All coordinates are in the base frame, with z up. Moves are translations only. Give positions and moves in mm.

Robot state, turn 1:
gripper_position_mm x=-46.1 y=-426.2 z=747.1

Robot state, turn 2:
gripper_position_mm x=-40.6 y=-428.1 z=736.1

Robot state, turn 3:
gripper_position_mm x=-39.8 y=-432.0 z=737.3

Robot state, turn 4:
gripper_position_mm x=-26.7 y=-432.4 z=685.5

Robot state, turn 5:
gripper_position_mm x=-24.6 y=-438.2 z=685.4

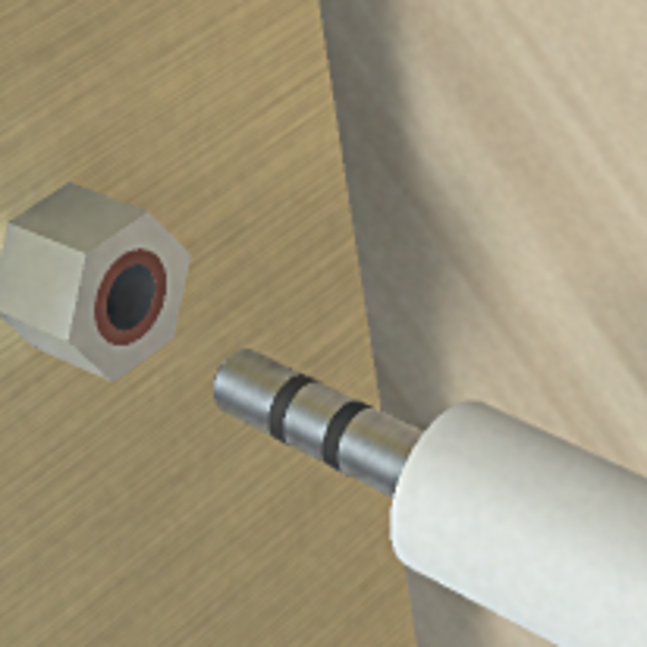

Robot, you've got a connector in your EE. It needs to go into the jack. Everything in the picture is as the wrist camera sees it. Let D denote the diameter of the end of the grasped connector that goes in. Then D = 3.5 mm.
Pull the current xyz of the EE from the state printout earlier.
x=-24.6 y=-438.2 z=685.4
